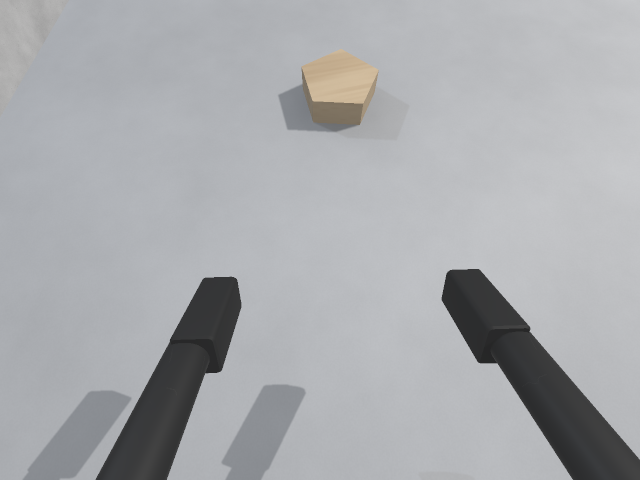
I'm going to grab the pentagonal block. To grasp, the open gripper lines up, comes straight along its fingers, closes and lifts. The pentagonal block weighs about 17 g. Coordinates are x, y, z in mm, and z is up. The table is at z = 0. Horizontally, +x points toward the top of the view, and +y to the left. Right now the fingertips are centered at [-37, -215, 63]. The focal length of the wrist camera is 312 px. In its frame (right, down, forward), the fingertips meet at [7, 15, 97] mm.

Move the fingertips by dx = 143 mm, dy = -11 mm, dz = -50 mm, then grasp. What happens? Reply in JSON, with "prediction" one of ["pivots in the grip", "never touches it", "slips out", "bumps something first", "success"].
{"prediction": "success"}
